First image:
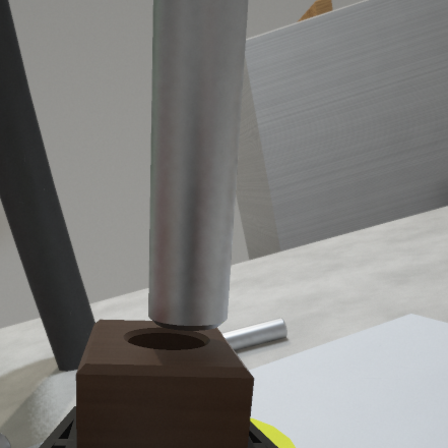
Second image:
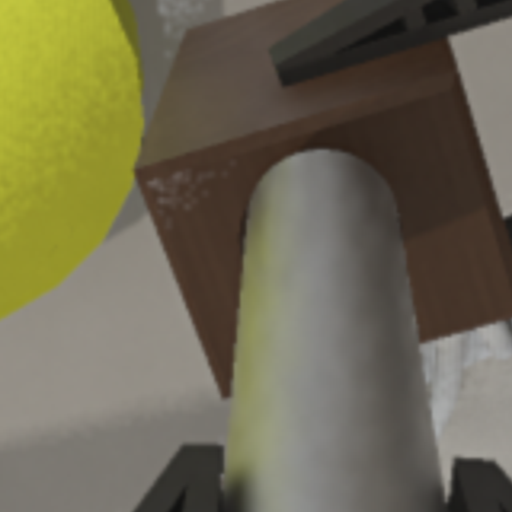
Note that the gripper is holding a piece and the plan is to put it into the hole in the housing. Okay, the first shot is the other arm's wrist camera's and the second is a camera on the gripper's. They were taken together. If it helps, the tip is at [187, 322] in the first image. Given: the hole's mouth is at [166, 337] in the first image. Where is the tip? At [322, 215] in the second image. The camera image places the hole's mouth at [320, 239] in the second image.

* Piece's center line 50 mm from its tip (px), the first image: [197, 73]
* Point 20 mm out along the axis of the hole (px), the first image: [170, 249]
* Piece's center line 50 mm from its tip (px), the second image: [330, 427]
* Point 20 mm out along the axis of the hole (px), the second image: [319, 307]
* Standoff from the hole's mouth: 4 mm
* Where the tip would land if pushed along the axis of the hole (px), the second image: [322, 203]
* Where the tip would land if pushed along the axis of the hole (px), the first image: [186, 340]
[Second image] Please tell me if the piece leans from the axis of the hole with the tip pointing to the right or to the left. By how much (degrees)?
Left, 1.1°
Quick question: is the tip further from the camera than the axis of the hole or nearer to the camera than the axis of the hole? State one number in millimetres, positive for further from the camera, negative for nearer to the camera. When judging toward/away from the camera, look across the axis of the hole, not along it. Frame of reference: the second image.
-5
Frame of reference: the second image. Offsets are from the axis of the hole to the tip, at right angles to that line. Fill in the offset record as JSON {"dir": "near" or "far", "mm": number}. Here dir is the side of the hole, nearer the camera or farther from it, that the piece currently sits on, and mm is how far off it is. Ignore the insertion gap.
{"dir": "near", "mm": 5}
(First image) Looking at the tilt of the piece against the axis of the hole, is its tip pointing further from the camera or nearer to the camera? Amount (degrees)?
Further, 0.9°
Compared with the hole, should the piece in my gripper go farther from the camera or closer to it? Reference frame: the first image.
It should go farther from the camera.
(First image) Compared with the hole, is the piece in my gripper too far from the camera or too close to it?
It's too close to the camera.
